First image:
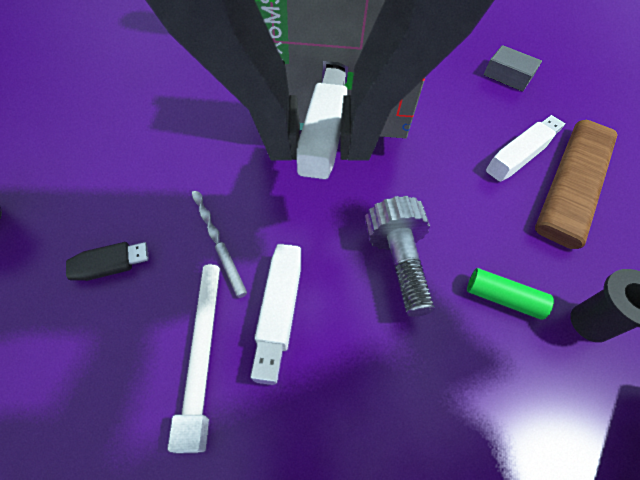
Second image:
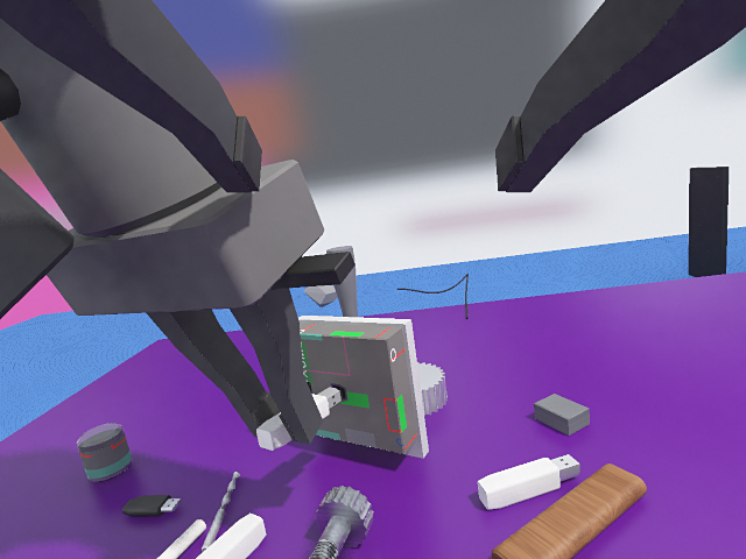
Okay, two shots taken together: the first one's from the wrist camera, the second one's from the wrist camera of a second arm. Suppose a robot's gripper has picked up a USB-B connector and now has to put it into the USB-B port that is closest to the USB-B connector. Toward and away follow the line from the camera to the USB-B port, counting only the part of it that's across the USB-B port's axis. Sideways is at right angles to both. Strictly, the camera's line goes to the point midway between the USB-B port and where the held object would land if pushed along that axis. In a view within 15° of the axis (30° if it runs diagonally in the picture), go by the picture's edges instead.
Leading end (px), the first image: (335, 78)
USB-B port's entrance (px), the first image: (335, 74)
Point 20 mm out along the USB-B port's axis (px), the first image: (331, 107)
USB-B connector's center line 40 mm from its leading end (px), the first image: (318, 147)
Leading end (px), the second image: (335, 394)
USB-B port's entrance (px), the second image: (339, 393)
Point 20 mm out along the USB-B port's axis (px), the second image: (317, 411)
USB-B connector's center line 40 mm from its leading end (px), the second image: (279, 429)
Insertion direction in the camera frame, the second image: [0.49, -0.26, 0.83]
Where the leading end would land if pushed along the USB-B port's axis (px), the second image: (339, 391)
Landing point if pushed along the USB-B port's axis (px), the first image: (336, 71)

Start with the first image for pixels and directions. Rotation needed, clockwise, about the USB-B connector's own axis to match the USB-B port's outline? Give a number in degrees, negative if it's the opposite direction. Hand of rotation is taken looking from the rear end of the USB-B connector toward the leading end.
1.9

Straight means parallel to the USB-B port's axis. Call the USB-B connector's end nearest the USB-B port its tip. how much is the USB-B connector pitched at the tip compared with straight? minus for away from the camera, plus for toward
-2.9°

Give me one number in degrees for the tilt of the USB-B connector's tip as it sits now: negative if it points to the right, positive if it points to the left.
-5.3°

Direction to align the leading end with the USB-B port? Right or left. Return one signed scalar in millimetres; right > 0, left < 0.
-0.4

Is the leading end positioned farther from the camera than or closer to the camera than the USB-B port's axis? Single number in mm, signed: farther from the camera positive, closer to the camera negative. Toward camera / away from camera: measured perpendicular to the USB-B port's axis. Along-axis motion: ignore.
-1.1
